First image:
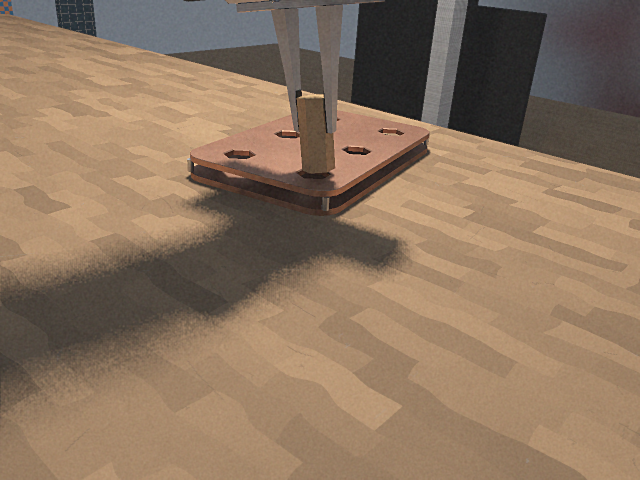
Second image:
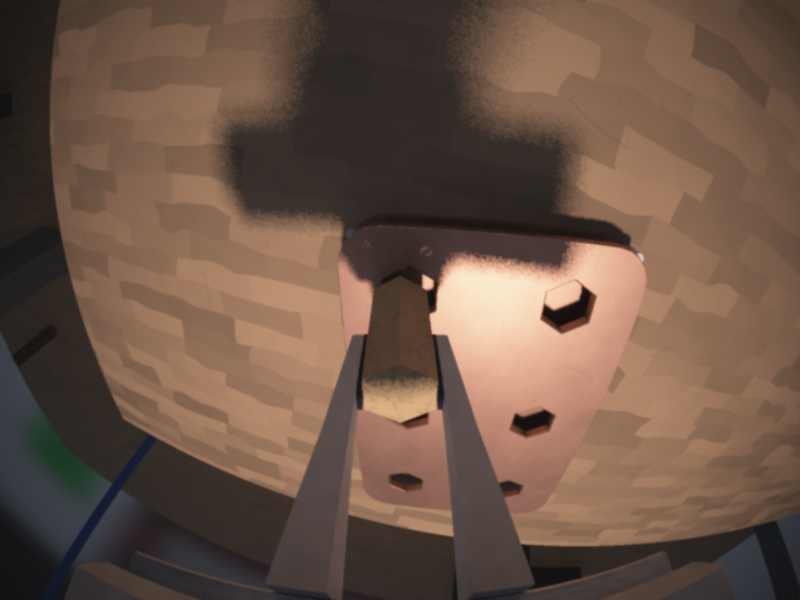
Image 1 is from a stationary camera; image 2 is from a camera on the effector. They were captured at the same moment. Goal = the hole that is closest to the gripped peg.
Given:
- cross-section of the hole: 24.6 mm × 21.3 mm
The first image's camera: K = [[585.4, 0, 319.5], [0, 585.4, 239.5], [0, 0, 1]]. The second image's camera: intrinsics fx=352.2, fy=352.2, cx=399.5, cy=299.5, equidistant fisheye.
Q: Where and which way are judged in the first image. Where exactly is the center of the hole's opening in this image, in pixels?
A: [313, 173]
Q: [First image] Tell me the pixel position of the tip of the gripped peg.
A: [318, 169]
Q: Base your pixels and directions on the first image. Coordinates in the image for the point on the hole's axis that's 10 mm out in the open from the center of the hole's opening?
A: [314, 159]
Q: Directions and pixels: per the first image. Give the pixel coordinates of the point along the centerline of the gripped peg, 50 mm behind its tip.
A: [314, 98]
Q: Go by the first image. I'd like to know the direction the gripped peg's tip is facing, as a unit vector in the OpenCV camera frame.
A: [0.07, 0.93, 0.36]
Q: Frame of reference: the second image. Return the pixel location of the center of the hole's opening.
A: [409, 295]
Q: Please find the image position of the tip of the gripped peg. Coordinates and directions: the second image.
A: [400, 302]
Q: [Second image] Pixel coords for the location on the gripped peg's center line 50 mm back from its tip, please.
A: [400, 392]
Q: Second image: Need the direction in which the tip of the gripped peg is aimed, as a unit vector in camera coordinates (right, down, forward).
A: [0.00, -0.50, 0.86]
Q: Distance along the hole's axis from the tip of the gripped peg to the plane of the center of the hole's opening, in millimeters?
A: 3.2 mm
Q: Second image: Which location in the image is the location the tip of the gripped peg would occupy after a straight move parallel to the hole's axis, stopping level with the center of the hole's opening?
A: [401, 298]
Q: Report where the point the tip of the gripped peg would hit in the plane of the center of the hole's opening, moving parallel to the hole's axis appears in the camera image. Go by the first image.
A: [318, 173]
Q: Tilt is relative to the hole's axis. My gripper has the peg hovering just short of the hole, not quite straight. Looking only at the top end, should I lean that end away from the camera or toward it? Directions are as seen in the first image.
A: Toward the camera.
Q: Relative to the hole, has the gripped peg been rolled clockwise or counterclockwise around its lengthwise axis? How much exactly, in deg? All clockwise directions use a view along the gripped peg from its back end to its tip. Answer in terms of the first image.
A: 0°
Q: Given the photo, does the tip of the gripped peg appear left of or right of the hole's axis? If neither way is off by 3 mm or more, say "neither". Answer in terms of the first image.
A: Right
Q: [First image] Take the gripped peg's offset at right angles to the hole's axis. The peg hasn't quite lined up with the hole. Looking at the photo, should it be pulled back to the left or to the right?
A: It should be pulled back to the left.
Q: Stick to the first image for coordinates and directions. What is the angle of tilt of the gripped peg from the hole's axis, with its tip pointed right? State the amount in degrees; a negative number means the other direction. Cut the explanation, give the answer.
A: 7
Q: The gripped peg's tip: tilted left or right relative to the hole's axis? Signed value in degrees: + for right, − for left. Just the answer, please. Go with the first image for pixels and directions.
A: 7
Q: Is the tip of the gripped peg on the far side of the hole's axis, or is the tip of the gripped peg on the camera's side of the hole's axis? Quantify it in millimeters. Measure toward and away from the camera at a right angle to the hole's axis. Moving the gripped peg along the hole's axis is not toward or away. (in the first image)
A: Far side, 0.1 mm
